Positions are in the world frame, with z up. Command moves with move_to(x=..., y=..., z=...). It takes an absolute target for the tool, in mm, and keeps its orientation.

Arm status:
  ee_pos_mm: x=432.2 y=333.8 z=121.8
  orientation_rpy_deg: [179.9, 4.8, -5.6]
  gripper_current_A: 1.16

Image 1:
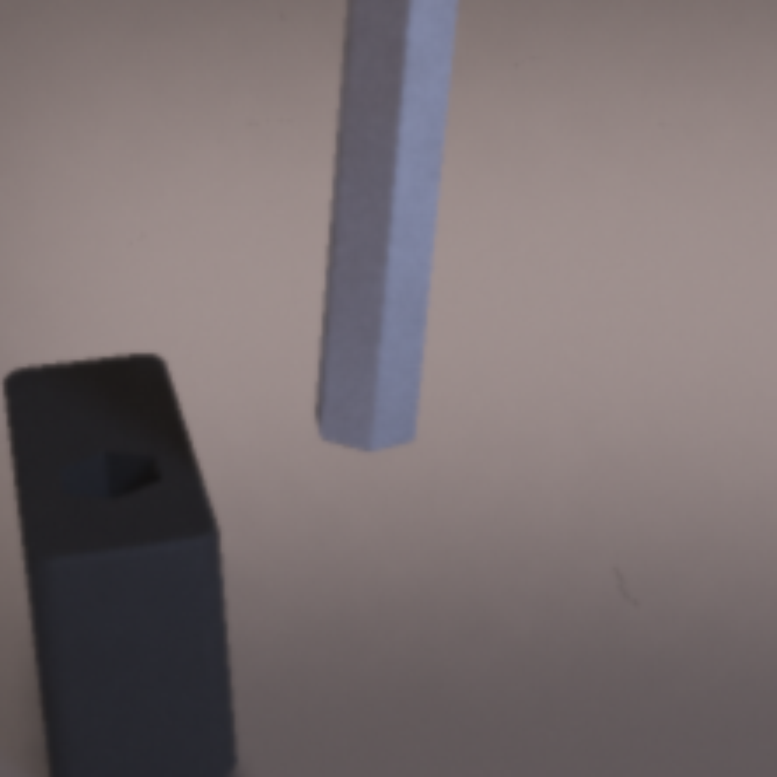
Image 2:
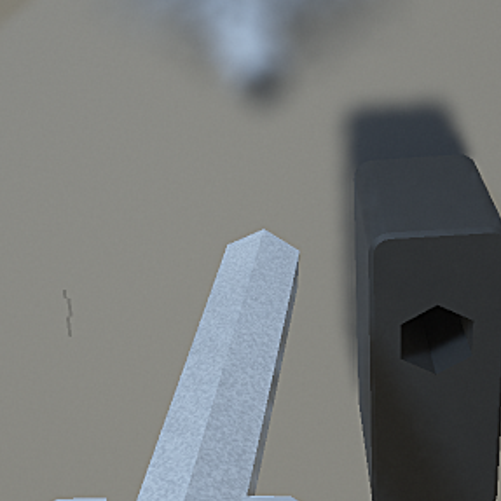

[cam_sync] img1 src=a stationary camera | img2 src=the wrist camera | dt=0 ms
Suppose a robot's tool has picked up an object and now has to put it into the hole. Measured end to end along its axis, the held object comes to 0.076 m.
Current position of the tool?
x=432.2 y=333.8 z=121.8
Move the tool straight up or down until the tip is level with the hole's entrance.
move_to(x=432.2, y=333.8, z=109.8)
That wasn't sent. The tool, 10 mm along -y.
move_to(x=432.2, y=323.8, z=121.8)
